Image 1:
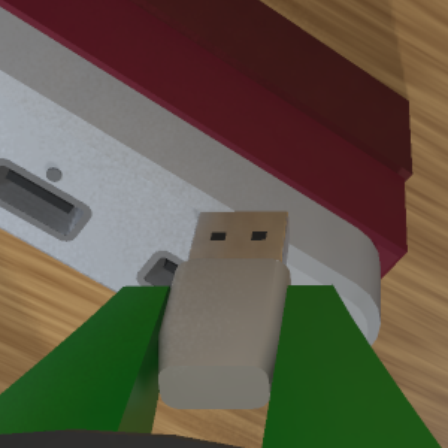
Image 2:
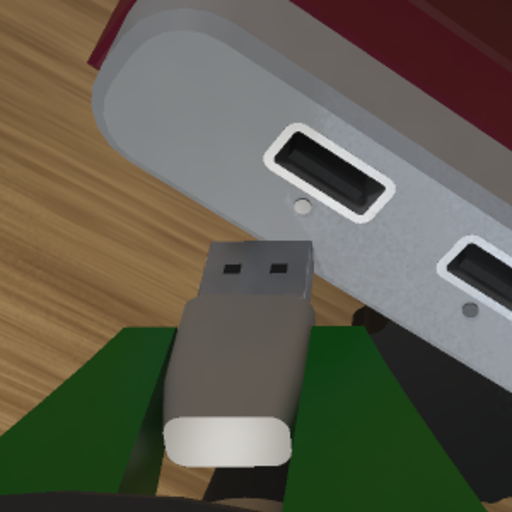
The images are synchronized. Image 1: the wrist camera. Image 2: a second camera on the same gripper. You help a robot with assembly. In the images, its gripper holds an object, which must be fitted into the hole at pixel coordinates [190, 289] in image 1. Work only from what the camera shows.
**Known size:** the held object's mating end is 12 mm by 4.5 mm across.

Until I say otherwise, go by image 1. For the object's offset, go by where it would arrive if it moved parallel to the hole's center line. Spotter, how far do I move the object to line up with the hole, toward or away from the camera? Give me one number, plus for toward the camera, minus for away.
-12.9 mm

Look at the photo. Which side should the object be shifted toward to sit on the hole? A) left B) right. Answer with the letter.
A

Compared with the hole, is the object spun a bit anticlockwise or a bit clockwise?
anticlockwise

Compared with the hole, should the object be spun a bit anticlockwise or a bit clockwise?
clockwise

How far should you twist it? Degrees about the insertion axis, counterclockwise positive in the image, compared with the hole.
-38
